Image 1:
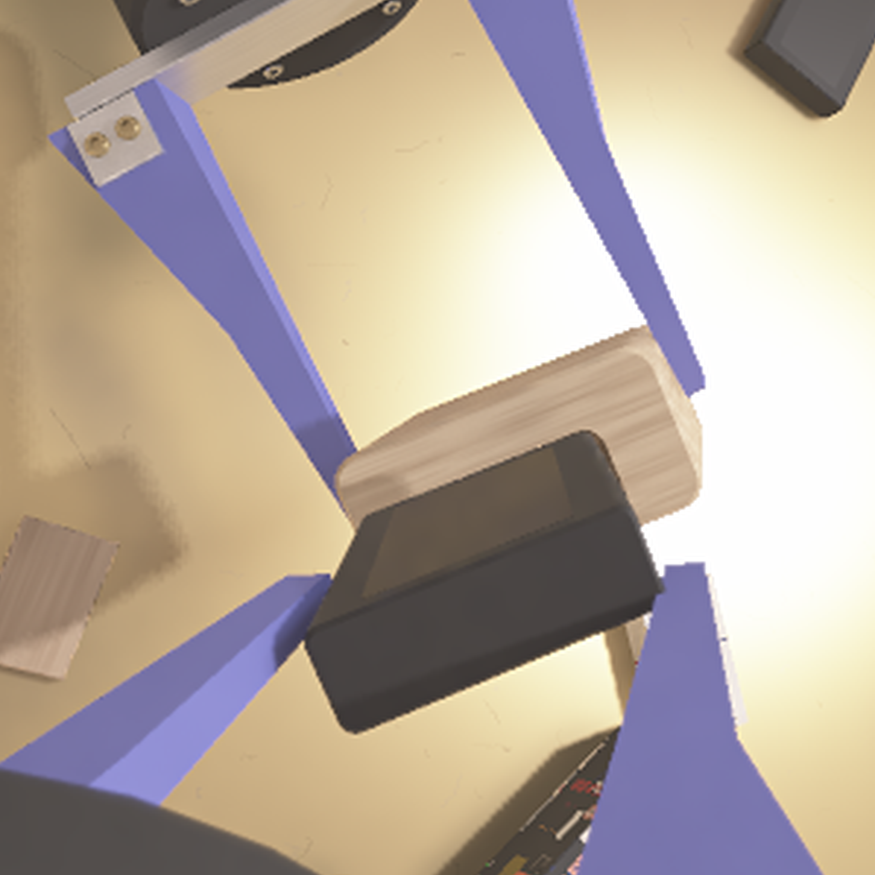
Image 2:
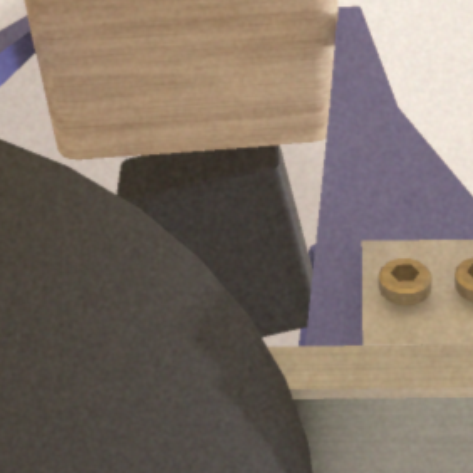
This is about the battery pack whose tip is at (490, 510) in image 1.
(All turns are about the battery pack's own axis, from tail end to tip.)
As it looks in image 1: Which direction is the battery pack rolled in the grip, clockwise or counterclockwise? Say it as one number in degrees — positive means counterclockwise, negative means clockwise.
18.2
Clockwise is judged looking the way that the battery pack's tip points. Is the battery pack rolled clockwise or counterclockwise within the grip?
Counterclockwise
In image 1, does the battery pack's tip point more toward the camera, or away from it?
Away
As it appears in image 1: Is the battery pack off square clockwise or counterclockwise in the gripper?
Counterclockwise
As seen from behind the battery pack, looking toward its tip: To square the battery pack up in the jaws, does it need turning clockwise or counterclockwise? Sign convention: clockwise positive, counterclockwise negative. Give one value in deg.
18.2
